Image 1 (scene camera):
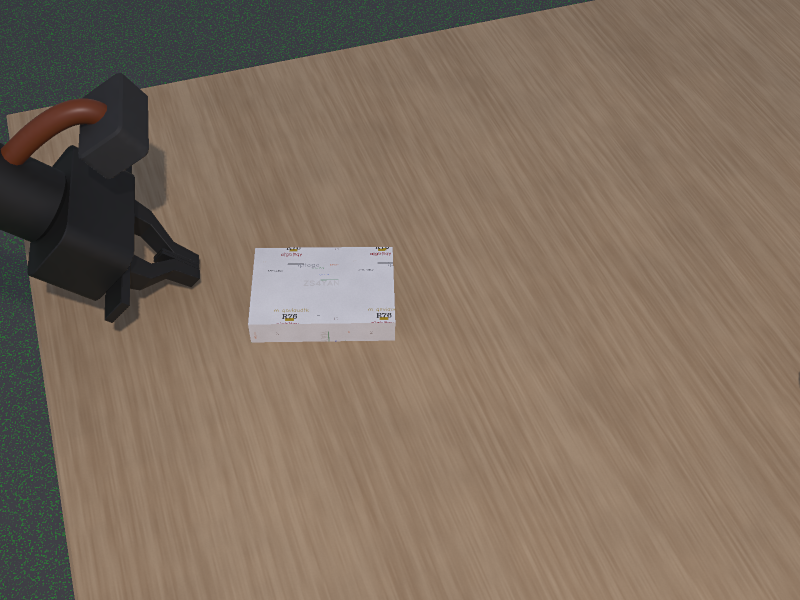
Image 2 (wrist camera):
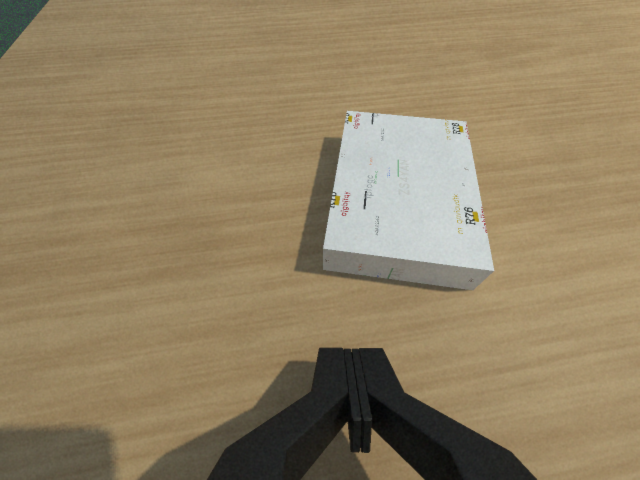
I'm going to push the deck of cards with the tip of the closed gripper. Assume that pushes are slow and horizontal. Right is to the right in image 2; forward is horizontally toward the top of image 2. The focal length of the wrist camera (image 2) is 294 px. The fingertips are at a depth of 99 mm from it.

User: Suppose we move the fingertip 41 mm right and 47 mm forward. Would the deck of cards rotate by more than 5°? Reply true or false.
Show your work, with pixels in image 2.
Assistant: The push goes from (350, 361) to (440, 243).
In image 2, it goes mostly up.
The center of mass is at (401, 188). Projected to the push's height, it's at (403, 183).
The push's line passes right of the center of mass.
Pushing up, right of the center of mass, turns it counterclockwise.
Answer: true
